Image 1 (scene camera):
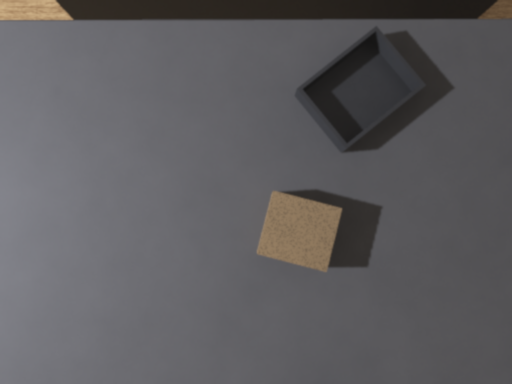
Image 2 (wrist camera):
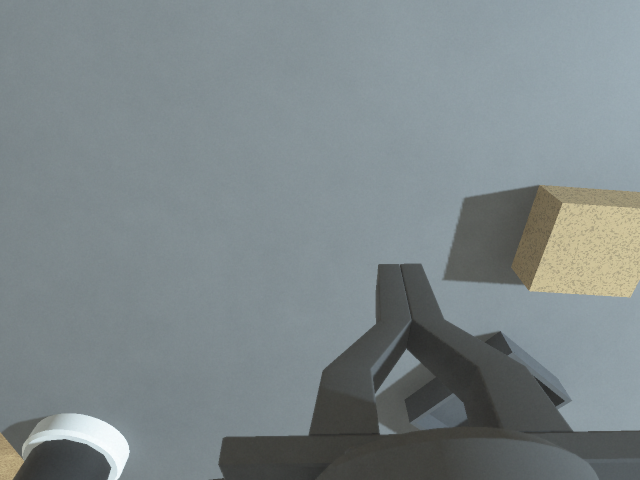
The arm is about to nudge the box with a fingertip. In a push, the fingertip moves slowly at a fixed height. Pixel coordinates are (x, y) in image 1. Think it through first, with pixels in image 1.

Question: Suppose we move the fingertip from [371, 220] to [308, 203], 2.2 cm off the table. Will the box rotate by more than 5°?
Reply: Center of mass: [298, 230]
Looking along the push, its line passes 2.8 cm right of the center of mass.
Pushing on the right turns it counterclockwise.
Answer: Yes.
